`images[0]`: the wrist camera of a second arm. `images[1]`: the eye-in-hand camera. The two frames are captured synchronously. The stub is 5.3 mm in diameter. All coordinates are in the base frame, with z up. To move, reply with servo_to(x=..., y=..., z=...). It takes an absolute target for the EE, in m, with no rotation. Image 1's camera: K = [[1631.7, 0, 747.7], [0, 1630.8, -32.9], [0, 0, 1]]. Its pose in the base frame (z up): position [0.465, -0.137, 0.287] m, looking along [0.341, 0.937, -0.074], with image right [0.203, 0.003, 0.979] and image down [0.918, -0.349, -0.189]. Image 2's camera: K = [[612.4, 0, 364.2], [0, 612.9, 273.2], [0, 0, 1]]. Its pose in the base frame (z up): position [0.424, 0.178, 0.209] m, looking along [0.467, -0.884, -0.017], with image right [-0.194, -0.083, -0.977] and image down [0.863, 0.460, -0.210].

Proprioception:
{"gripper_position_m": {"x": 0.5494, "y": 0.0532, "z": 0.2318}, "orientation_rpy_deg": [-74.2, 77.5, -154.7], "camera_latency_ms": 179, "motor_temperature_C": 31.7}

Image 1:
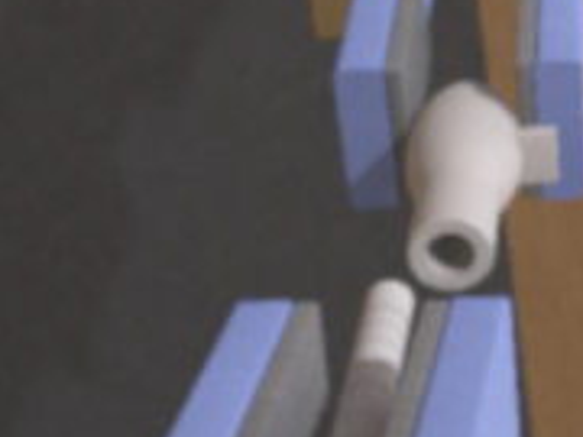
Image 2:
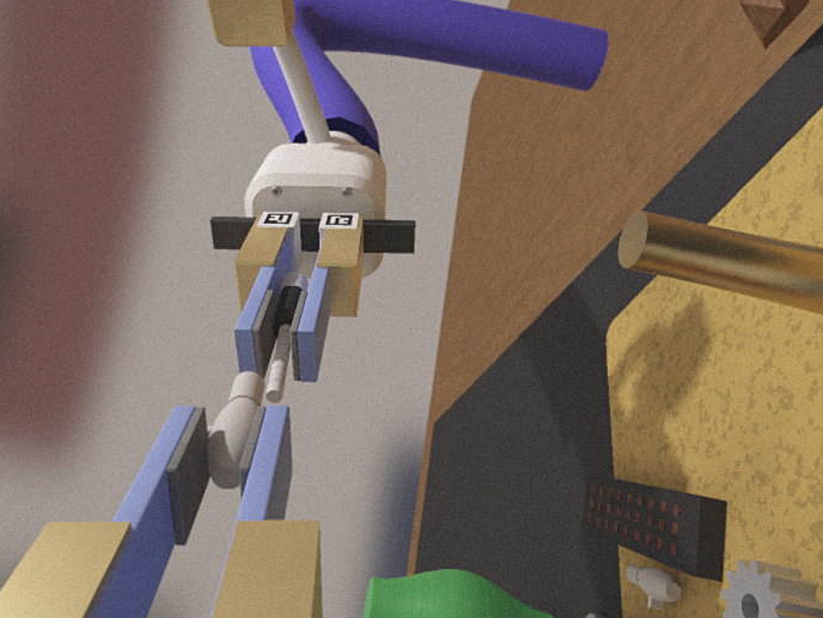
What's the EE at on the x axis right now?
0.5494

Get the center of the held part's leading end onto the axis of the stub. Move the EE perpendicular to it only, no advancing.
servo_to(x=0.5534, y=0.0524, z=0.2236)
